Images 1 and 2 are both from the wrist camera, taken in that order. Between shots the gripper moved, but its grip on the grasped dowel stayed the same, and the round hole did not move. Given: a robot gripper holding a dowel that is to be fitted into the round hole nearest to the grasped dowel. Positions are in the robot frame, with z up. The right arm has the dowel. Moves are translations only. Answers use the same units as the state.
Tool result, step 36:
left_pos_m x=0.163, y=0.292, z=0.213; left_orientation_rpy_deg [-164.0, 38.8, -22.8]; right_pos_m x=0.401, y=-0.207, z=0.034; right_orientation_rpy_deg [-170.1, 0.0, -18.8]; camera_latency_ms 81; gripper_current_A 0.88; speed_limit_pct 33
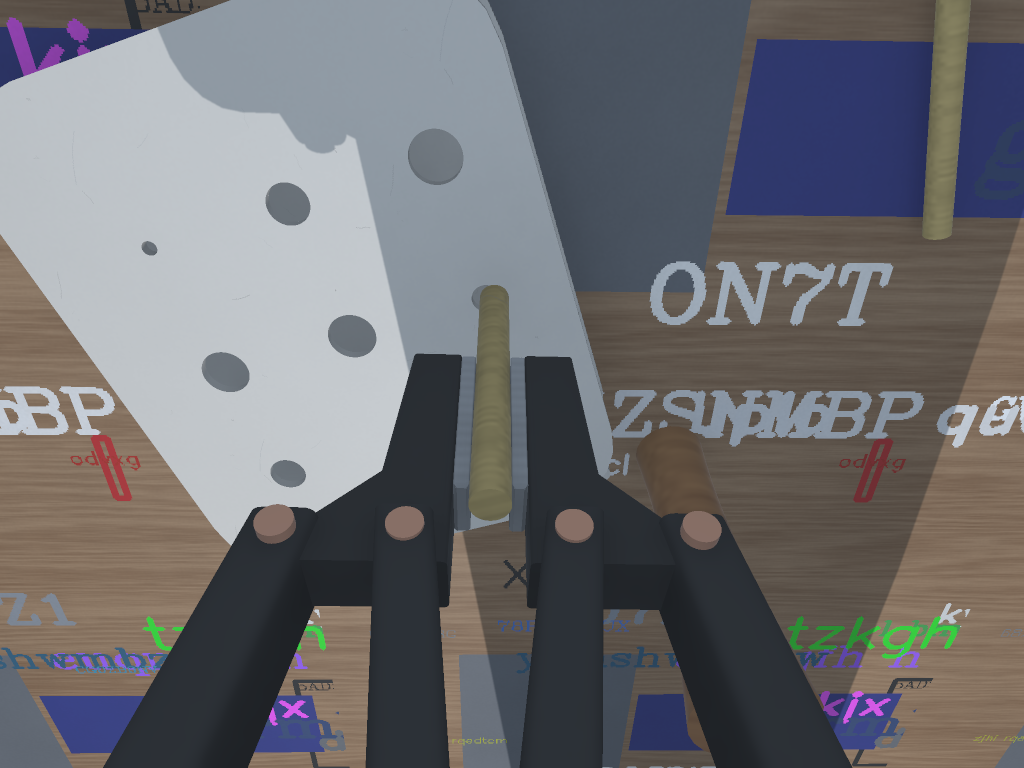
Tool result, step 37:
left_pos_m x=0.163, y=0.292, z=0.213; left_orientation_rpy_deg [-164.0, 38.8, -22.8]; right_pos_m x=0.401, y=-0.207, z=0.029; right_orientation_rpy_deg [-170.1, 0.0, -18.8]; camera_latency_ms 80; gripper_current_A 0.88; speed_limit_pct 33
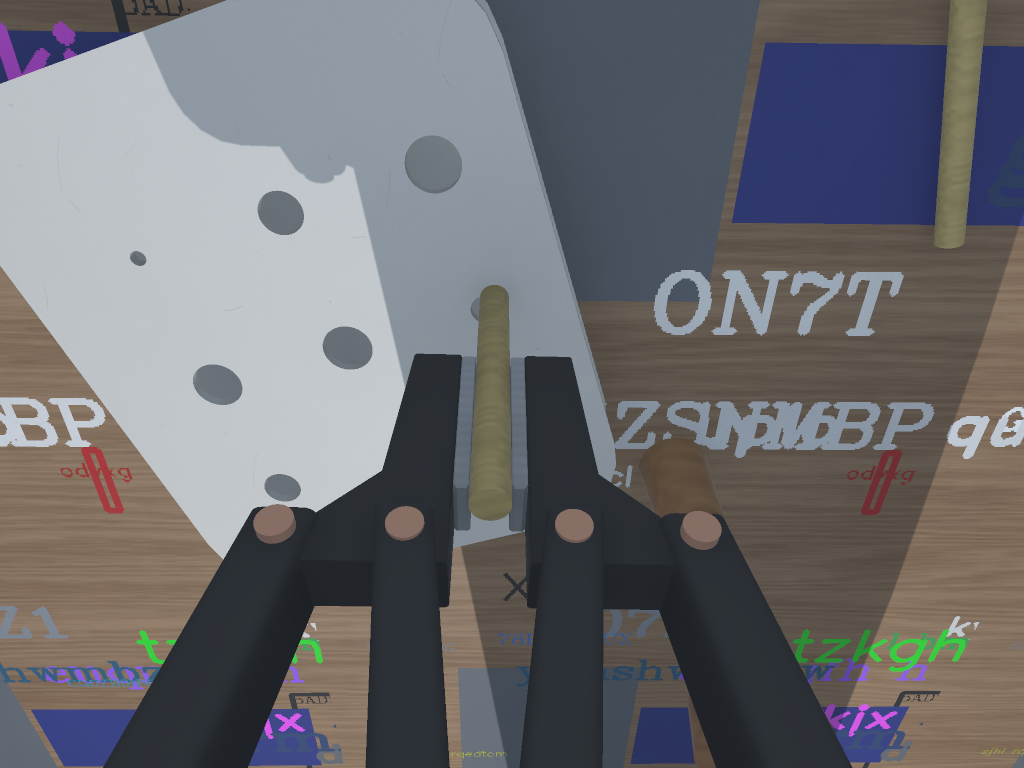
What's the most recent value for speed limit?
33%
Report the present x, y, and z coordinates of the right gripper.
x=0.401, y=-0.207, z=0.029
